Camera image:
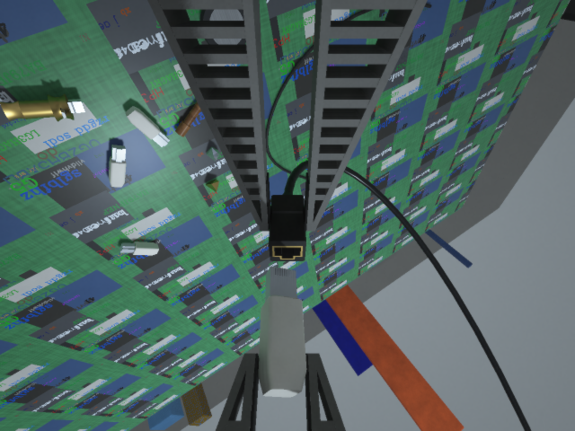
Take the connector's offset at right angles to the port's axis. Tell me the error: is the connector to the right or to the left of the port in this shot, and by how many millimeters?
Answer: To the left, 2.9 millimeters
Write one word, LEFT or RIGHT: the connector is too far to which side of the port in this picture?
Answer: LEFT
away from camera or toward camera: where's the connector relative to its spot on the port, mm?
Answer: away from camera, 4.3 mm
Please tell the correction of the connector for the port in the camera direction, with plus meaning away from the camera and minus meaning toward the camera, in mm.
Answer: -4.3 mm
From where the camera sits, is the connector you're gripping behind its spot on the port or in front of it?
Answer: Behind
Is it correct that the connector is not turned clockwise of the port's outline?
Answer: No
